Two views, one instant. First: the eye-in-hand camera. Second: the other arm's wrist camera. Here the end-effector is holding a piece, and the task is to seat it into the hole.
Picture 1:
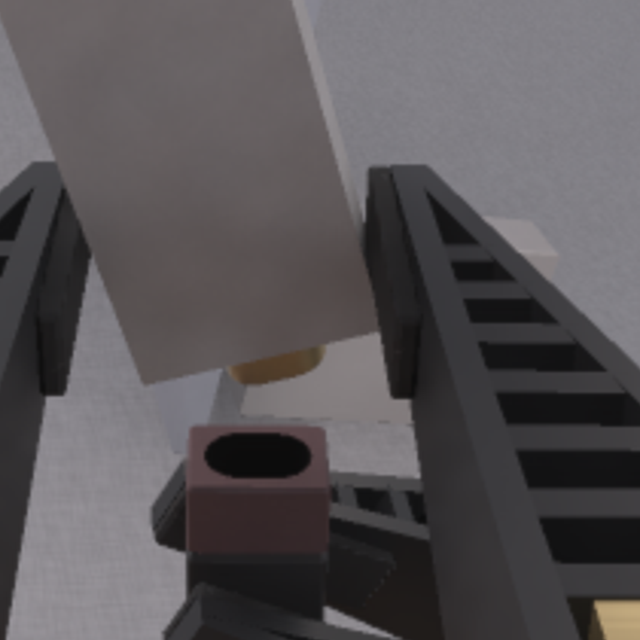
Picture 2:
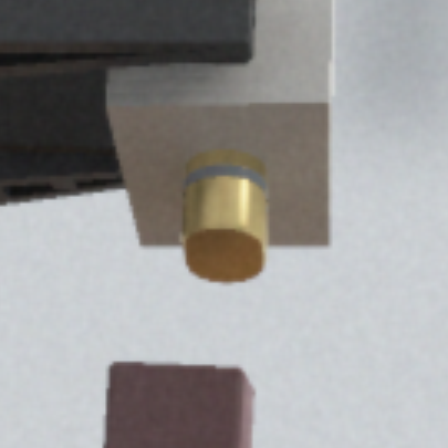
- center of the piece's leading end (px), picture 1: [278, 361]
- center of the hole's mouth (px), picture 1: [257, 455]
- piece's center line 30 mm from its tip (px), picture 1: [185, 78]
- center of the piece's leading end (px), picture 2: [224, 256]
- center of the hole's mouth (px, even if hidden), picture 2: [185, 374]
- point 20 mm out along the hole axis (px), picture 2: [200, 114]
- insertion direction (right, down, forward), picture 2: [-0.06, 1.00, -0.02]
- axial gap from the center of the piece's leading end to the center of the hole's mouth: 9 mm
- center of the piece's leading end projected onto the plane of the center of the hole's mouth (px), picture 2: [217, 373]
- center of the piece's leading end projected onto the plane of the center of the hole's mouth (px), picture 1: [276, 438]
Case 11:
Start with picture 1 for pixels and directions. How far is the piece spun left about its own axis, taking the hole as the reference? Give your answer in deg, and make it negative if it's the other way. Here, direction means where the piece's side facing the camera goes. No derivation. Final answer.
0.0
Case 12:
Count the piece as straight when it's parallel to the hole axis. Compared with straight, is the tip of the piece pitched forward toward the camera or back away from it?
The tip is pitched back away from the camera.
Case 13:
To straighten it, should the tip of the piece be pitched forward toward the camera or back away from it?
The tip should be pitched forward toward the camera.
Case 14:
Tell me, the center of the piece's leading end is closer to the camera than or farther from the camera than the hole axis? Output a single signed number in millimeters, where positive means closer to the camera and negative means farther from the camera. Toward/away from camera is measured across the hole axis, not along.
-3
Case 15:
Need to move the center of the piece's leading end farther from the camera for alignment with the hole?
no
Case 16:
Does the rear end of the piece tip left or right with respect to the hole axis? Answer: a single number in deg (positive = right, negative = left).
-16.1
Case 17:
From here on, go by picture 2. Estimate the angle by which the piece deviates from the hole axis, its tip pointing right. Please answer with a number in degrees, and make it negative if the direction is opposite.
+1.1
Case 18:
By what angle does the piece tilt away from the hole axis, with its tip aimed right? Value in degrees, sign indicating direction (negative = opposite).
+1.1
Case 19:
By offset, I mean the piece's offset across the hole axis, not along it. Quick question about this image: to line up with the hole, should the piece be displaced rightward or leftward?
It should be displaced leftward.
